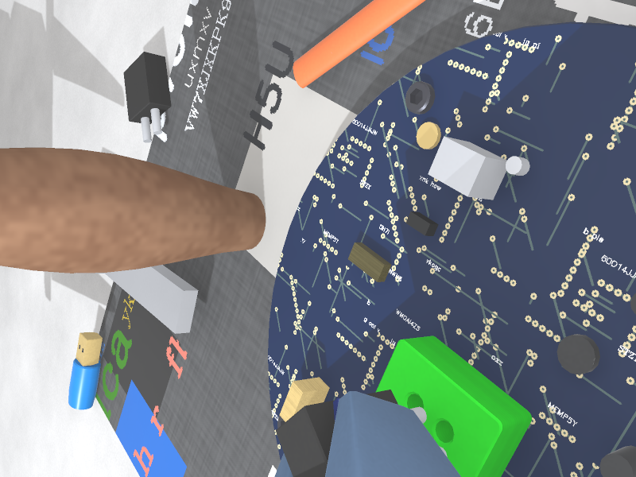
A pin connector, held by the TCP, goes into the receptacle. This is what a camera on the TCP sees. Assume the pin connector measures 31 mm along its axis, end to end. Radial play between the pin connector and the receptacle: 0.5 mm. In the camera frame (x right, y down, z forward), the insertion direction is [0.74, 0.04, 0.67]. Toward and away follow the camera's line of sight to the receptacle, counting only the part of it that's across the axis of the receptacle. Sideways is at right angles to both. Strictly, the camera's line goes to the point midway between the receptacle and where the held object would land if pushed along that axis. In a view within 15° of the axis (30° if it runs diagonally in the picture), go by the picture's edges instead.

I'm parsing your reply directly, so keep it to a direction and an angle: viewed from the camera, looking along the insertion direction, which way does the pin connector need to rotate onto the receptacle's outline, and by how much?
counterclockwise 25°
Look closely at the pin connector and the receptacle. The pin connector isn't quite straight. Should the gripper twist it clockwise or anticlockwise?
anticlockwise
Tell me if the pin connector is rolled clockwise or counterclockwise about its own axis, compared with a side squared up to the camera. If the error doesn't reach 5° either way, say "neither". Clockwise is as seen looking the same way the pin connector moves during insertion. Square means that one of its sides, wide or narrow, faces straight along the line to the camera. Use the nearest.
Counterclockwise
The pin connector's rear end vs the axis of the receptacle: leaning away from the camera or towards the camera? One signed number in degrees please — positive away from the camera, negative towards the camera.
0
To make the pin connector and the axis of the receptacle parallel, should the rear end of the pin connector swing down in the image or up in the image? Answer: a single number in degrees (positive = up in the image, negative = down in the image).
0
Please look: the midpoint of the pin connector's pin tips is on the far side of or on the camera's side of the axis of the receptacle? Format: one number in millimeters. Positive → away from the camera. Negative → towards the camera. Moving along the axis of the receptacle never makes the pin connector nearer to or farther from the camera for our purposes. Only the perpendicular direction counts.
-0.7
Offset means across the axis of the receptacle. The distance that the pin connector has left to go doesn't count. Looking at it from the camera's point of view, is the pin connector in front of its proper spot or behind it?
front
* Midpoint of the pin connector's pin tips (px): [429, 434]
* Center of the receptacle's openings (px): [427, 418]
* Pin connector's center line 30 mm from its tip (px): [311, 468]
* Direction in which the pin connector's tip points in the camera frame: [0.74, 0.04, 0.67]
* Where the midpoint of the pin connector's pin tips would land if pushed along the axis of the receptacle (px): [435, 433]
